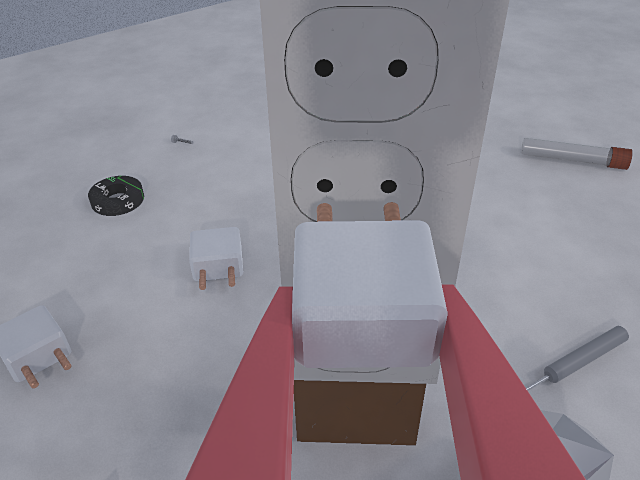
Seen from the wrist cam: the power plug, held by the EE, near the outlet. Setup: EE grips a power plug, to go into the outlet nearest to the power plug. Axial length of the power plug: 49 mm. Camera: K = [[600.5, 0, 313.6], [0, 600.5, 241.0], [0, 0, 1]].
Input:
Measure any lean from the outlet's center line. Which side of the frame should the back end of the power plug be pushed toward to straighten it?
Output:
Left

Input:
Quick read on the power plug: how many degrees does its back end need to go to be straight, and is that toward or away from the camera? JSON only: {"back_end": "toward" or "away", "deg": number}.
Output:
{"back_end": "toward", "deg": 2.3}

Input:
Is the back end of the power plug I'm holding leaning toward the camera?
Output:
No.

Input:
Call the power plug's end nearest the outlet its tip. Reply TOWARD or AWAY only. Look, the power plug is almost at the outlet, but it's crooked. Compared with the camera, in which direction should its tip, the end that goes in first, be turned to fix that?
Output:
AWAY
